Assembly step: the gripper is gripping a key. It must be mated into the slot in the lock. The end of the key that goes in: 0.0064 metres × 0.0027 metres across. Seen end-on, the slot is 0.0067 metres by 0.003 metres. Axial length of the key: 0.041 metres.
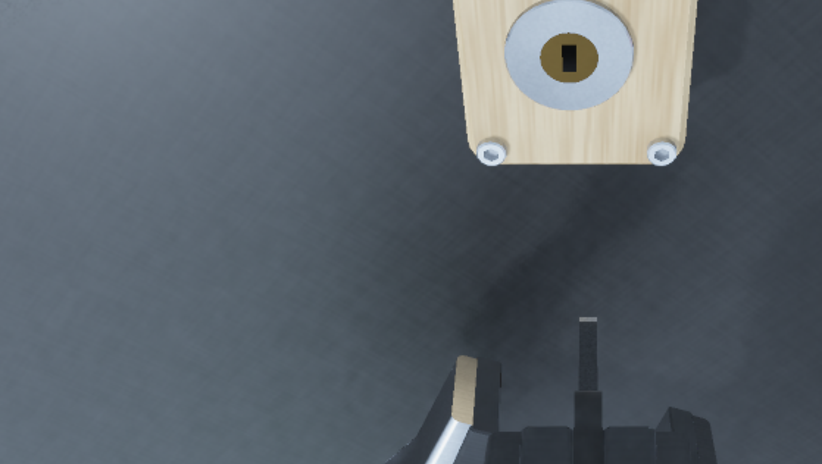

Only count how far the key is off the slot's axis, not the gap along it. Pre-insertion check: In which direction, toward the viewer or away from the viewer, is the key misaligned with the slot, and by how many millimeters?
Toward the viewer, 3 mm
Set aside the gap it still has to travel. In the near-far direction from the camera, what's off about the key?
It's too near the camera.
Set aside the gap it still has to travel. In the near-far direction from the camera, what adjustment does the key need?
Move it farther from the camera.
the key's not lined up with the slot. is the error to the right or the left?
to the right
